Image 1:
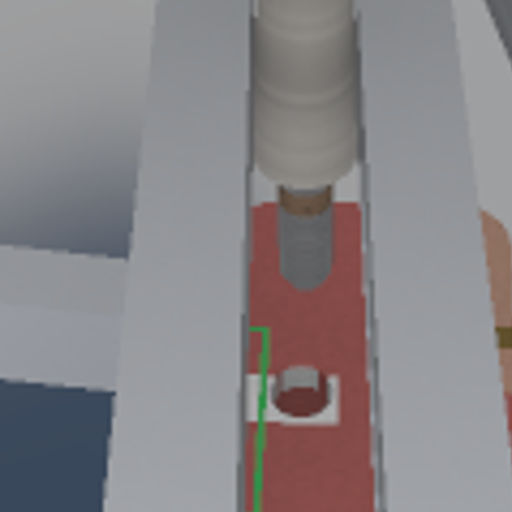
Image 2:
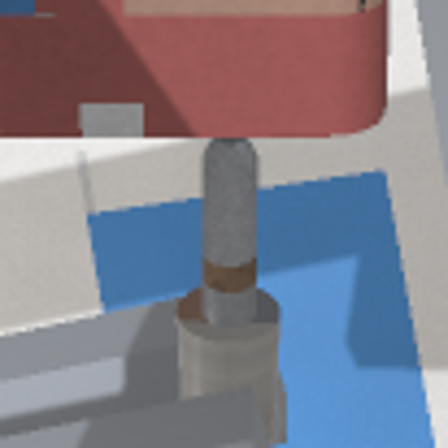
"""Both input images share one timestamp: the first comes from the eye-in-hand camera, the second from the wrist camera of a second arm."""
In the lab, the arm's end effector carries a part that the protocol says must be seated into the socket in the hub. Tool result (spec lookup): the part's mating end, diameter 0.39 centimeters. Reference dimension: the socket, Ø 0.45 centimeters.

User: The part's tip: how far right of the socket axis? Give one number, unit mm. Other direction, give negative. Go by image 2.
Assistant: +7.3
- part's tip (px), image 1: [305, 279]
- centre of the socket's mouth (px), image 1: [301, 390]
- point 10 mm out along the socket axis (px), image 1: [300, 304]
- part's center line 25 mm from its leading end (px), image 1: [304, 42]
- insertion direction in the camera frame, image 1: [-0.01, 0.73, 0.69]
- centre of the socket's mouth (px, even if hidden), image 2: [125, 91]
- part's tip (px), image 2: [230, 135]
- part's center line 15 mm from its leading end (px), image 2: [228, 317]
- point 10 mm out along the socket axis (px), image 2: [126, 215]
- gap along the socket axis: 3.6 mm
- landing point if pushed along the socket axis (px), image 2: [230, 90]
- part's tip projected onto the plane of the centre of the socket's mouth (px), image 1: [305, 309]
